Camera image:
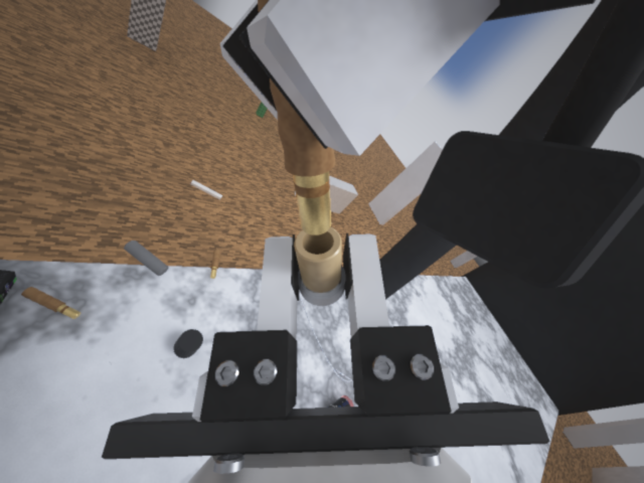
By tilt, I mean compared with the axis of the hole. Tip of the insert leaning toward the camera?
Yes
